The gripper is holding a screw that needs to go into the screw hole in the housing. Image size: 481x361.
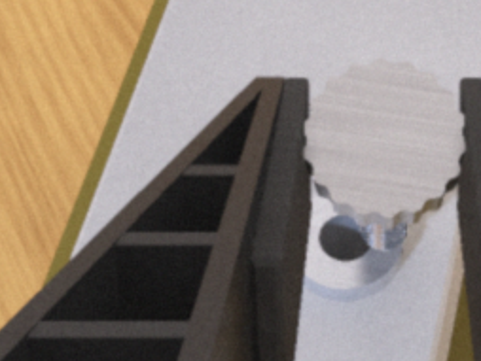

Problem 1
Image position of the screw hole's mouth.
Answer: (345,237)

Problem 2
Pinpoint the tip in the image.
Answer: (384,226)

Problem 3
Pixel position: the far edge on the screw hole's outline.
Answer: (345,213)

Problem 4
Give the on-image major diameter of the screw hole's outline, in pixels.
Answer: 54 px

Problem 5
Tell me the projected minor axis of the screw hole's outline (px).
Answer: 47 px

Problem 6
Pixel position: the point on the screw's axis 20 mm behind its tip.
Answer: (384,190)

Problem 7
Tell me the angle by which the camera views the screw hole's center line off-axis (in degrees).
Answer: 29°

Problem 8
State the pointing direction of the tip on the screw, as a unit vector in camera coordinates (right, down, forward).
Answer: [0.00, 0.26, 0.96]

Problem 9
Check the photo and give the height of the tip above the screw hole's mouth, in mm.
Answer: 2 mm

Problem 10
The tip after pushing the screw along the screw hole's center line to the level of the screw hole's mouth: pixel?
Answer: (384,236)

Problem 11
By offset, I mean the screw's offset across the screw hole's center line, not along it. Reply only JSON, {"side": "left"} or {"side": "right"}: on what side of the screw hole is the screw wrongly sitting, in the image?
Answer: {"side": "right"}

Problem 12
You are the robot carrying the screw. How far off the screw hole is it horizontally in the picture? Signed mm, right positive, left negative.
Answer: +5 mm

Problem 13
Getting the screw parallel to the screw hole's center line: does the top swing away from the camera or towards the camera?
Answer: Away

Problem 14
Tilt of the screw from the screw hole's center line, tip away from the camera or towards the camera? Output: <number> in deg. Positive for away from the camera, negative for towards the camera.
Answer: 19
